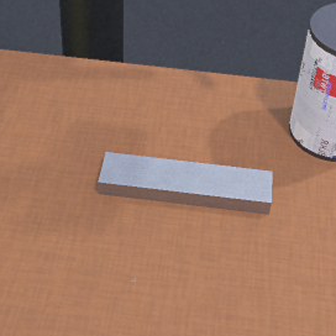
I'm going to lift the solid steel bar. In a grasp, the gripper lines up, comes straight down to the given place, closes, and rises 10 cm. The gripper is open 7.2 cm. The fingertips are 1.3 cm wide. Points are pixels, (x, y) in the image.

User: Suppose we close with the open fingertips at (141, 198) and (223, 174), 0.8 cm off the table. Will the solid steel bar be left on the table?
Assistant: Yes
